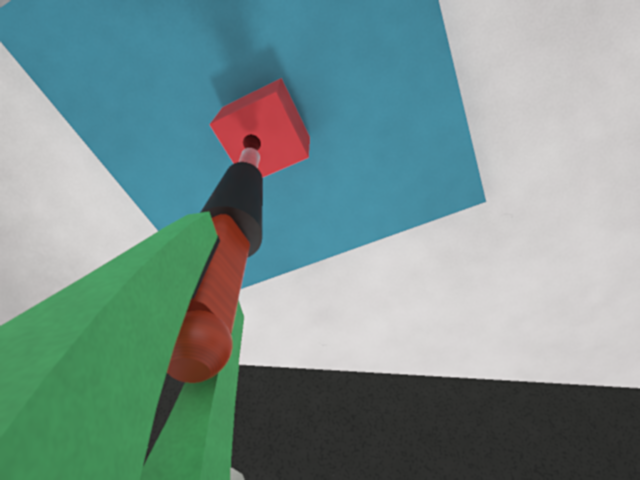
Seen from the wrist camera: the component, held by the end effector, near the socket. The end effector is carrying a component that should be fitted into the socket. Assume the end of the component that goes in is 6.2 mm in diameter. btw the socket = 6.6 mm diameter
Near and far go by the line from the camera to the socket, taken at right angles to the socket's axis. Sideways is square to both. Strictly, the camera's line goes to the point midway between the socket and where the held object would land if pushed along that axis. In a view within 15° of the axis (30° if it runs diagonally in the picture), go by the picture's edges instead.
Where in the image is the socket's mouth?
[251, 143]
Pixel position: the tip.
[250, 156]
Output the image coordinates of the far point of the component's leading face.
[247, 163]
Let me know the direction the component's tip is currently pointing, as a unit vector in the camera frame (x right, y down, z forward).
[-0.01, -0.62, 0.79]
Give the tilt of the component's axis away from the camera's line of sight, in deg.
27 degrees
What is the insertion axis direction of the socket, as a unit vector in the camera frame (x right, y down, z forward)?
[0.01, -0.57, 0.82]
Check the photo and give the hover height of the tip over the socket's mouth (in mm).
13 mm
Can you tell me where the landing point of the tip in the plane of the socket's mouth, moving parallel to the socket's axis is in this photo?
[256, 142]
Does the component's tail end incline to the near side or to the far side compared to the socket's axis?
Far side
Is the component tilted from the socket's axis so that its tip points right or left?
Left
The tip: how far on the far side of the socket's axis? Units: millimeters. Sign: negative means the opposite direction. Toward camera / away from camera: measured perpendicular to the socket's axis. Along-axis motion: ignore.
-1
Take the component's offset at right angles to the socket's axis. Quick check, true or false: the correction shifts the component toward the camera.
False
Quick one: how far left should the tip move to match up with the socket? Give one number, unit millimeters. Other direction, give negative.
1
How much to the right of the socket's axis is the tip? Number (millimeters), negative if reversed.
1
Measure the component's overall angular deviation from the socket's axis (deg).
4 degrees
